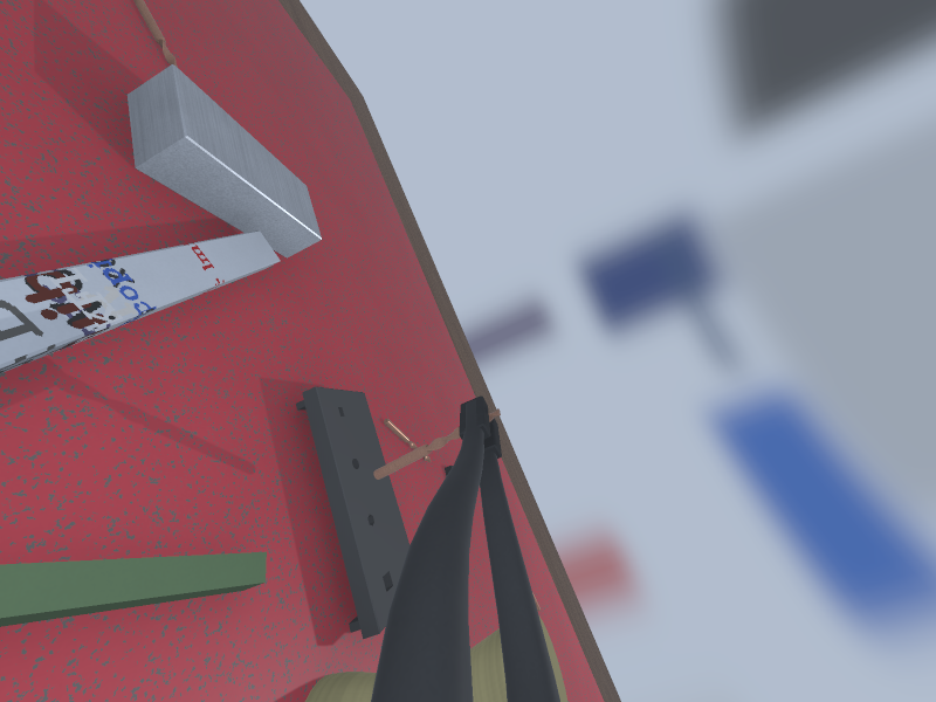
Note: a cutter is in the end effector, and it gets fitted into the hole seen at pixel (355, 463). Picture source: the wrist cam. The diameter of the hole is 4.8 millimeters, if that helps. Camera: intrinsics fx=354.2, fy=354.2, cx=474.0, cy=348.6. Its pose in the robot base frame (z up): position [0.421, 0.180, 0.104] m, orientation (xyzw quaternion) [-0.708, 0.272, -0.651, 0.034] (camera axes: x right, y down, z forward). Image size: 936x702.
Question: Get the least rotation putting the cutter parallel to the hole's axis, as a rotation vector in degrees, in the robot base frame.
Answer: [7, 3, 0]
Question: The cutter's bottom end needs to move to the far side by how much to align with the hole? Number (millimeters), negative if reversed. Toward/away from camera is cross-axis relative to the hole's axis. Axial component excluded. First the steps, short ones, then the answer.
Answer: Leading end at [376, 475], hole at [355, 463]
Gap along the axis ≈ 13.8 mm
Pushed straight in, it lands at [346, 487]
Its miss has a component of 15.6 px to the near side
Scale that way ≈ 1.43 px/mm
Offset = 15.6 / 1.43 = 10.9 mm
Answer: 10.9
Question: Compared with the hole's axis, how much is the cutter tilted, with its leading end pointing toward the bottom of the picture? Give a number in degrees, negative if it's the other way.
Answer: 5
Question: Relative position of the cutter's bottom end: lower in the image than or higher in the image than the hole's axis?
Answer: lower
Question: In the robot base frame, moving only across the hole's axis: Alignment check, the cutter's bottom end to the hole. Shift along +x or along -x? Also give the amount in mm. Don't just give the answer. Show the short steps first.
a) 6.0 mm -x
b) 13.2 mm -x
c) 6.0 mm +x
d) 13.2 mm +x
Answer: Move toward the bottom of the picture ≈ -7.5 mm, along [-0.49, -0.87, 0.00]
Move to the far side ≈ 10.9 mm, along [0.87, -0.49, 0.00]
x: -7.5 × -0.49 + 10.9 × 0.87 = 13.2 mm
Answer: d
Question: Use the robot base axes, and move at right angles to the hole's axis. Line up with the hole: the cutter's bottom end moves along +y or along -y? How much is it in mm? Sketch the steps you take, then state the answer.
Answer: Move toward the bottom of the picture ≈ -7.5 mm, along [-0.49, -0.87, 0.00]
Move to the far side ≈ 10.9 mm, along [0.87, -0.49, 0.00]
y: -7.5 × -0.87 + 10.9 × -0.49 = 1.2 mm
Answer: +y, 1.2 mm
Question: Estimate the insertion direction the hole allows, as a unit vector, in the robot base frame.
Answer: [0.00, 0.00, -1.00]
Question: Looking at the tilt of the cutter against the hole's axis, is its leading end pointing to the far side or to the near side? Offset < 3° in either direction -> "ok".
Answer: far side
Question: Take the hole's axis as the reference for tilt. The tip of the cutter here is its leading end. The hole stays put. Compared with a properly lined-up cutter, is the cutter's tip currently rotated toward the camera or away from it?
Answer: The tip is rotated 6° away from the camera.
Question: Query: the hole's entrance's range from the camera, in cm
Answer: 16.9 cm
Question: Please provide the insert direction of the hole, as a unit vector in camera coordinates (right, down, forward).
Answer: [-0.90, 0.40, 0.15]
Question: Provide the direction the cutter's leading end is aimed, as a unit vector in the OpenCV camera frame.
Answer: [-0.84, 0.49, 0.24]
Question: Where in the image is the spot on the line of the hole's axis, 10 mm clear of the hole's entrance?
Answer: [375, 455]
